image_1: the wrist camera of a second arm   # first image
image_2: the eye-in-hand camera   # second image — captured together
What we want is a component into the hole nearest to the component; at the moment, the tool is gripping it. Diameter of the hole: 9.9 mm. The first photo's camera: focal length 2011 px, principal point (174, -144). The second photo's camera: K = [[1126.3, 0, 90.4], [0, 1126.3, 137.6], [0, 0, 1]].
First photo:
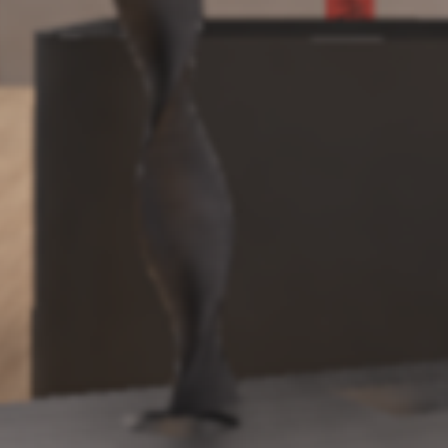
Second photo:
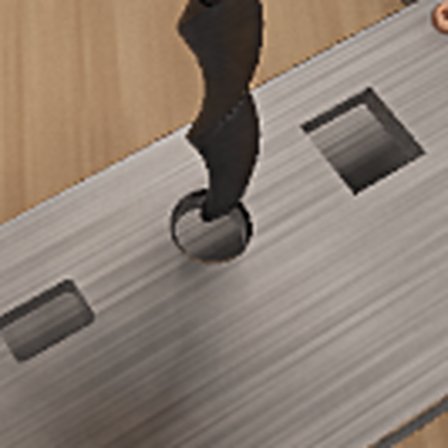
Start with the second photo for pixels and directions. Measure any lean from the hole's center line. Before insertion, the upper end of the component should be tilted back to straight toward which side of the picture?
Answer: Right
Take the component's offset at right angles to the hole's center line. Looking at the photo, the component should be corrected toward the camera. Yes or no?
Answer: Yes
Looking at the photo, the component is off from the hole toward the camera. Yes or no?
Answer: No
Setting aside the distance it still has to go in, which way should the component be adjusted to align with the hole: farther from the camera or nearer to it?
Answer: Nearer
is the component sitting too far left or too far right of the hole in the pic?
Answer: too far right
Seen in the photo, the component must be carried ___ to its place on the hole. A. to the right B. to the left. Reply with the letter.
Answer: B
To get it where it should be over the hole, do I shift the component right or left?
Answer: left
